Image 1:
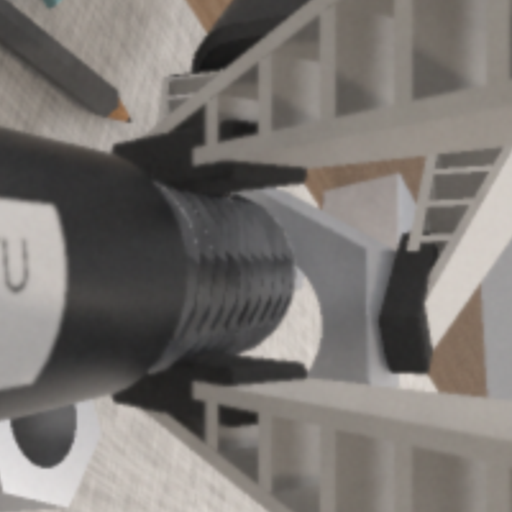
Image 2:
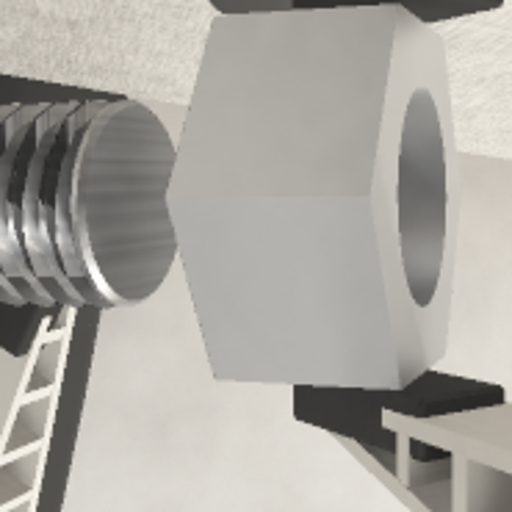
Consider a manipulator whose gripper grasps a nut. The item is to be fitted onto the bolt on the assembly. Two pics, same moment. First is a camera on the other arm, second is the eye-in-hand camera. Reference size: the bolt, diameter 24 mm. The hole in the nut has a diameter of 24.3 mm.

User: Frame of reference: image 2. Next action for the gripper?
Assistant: Move the nut 0.6 mm down in the image and 7.7 mm towards the camera. Then guide it straight on.
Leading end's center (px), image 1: (245, 323)
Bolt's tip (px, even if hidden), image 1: (221, 273)
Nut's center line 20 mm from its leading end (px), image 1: (286, 317)
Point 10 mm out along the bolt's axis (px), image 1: (246, 273)
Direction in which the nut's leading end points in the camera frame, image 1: [-0.43, 0.00, -0.90]
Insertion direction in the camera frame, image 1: [-0.43, 0.00, -0.90]
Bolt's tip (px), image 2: (138, 203)
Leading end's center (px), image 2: (252, 197)
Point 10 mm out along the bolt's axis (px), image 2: (220, 203)
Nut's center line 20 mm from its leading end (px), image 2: (421, 196)
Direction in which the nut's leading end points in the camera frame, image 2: [-0.96, 0.01, 0.29]
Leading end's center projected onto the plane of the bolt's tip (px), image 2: (170, 197)
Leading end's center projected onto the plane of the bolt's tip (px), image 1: (218, 327)

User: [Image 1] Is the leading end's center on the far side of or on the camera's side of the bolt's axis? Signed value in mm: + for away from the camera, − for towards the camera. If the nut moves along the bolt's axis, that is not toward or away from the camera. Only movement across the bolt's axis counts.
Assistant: 1.1

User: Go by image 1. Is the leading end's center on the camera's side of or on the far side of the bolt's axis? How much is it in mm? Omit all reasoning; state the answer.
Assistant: Far side, 1.1 mm
